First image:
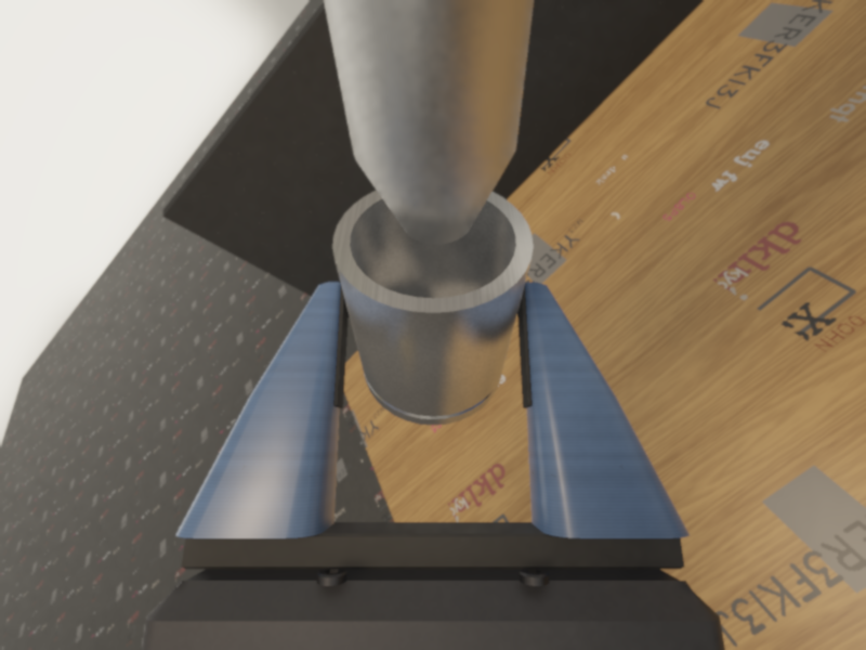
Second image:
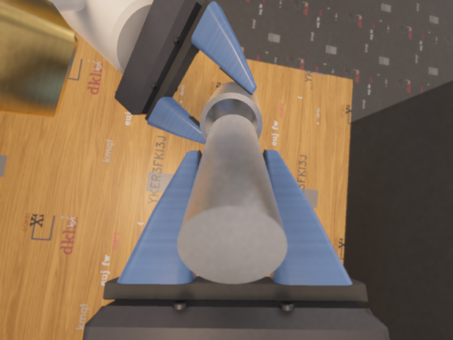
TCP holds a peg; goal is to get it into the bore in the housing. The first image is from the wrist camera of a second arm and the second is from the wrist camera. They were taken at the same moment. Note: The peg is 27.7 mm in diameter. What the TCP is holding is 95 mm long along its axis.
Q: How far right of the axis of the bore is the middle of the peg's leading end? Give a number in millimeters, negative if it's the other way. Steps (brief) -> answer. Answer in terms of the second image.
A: Tip at x=232, y=129, bore at x=230, y=125
Gap along the axis ≈ 1.9 mm
Pushed straight in, it lands at x=232, y=128
Its miss has a component of 2.3 px right
Scale that way ≈ 1.57 px/mm
Offset = 2.3 / 1.57 = 1.5 mm
Answer: 1.5
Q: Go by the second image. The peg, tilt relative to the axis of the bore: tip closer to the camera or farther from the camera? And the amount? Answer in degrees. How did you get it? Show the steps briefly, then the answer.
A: If it were straight, the peg would be seen about 19° from end-on
It's seen about 18° from end-on
Its rear end leans 19 - 18 = 1° closer to the camera, so its tip points farther from the camera
Answer: Farther, 1 deg
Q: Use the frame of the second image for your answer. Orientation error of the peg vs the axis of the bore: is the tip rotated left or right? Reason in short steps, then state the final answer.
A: Tip at x=232, y=129
50 mm back along its center line: x=232, y=166
If it were straight, that would be at x=226, y=167
The difference has a component of 5.4 px right
At about 2.3 px/mm, that's 5.4 / 2.3 = 2.3 mm
Its rear end leans asin(2.3 / 50) = 3° that way, so its tip points left
Answer: Left
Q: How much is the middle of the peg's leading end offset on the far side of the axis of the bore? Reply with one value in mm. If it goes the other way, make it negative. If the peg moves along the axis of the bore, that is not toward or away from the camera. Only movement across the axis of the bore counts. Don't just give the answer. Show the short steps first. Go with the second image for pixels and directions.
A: The second image: tip at x=232, y=129, bore at x=230, y=125
The first image: tip at x=437, y=221, bore at x=432, y=235
Let g be the gap along the axis, d the offset away from the second image's camera, and s the offset to the right in the second image
s ≈ 1.4 mm
In the second image it looks 2.2 mm out along the axis: 0.32 g + 0.95 d - 0.02 s = 2.2
In the first image it looks 2.8 mm out along the axis: 0.76 g + 0.29 d + 0.58 s = 2.8
Solving: g = 2.0 mm, d = 1.7 mm
Answer: 1.7
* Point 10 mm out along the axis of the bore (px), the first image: x=432, y=193
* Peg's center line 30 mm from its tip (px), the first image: x=431, y=52
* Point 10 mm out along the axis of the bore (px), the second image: x=229, y=130
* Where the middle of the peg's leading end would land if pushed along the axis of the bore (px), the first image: x=437, y=229
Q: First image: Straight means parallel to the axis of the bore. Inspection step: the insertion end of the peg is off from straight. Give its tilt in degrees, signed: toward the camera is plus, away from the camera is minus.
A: 2°
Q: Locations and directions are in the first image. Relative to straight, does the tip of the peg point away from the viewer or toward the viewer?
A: toward
